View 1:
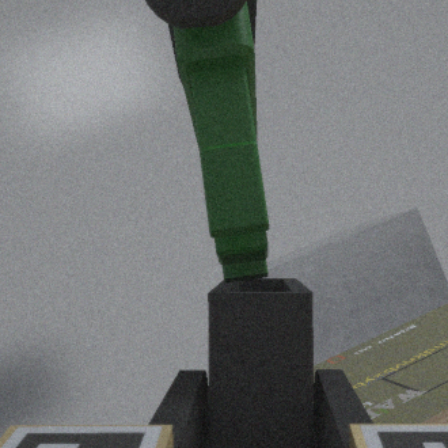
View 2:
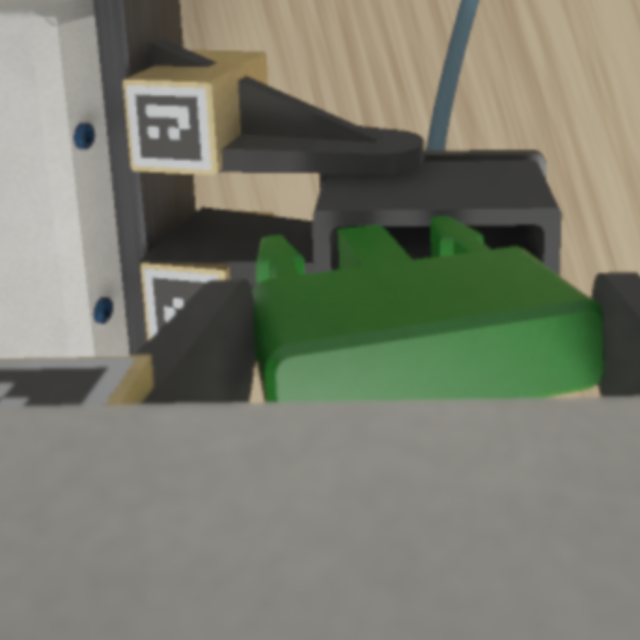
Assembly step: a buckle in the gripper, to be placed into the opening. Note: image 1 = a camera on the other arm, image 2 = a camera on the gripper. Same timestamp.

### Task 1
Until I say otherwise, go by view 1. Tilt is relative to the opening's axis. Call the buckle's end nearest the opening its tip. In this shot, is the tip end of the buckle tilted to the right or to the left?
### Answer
It's tilted to the right.

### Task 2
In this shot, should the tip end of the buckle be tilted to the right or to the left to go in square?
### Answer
It should be tilted to the left.

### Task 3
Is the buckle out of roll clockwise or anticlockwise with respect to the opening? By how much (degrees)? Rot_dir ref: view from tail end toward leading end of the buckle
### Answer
anticlockwise, 1 deg

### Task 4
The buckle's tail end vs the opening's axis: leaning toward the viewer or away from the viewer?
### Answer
away

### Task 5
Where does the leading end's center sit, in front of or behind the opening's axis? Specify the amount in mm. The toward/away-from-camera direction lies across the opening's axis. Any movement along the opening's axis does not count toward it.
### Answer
in front, 12.6 mm

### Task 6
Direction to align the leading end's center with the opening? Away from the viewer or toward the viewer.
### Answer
away
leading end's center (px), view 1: (243, 257)
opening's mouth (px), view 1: (260, 284)
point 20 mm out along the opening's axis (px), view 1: (259, 168)
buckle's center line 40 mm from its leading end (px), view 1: (213, 34)
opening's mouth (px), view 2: (437, 250)
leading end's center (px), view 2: (359, 249)
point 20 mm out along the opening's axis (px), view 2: (442, 311)
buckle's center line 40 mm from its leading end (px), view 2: (433, 350)
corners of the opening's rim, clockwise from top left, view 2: (329, 226), (545, 224), (543, 274), (331, 276)
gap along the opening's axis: 4.7 mm
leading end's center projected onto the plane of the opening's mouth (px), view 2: (361, 237)
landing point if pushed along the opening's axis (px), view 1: (243, 289)
